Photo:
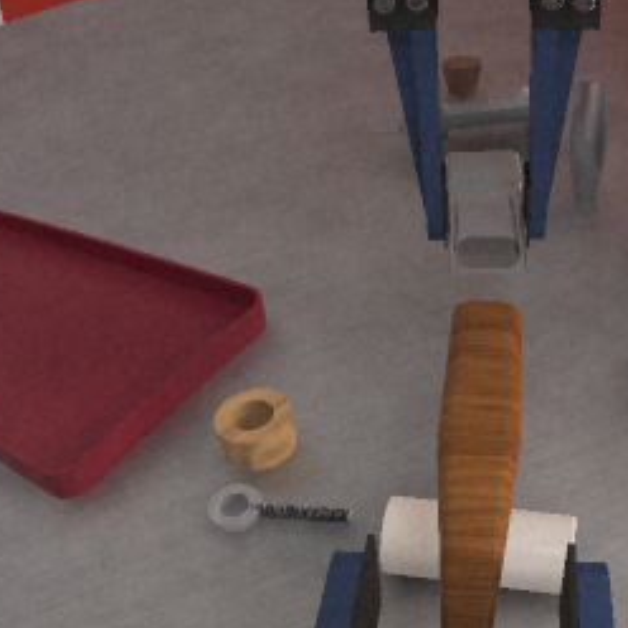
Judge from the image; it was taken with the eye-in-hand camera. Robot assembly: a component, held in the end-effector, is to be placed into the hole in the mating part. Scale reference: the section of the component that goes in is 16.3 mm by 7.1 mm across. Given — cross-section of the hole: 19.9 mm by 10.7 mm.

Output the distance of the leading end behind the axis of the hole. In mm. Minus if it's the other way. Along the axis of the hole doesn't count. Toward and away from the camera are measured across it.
-11.3

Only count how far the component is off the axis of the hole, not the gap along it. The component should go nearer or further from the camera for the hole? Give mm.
Further, 11.3 mm.

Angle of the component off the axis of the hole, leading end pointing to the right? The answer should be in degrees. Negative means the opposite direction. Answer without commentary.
3

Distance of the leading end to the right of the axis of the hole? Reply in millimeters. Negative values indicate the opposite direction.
-0.5

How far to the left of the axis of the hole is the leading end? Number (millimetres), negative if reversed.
0.5

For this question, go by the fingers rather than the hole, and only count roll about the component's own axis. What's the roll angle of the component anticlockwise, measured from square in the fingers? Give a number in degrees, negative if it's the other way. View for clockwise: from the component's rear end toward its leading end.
0

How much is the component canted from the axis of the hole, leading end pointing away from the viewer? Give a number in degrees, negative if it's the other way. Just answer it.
0
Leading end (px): (487, 307)
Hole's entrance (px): (487, 253)
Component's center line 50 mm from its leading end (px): (479, 440)
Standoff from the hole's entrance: 51.9 mm
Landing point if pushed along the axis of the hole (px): (483, 219)
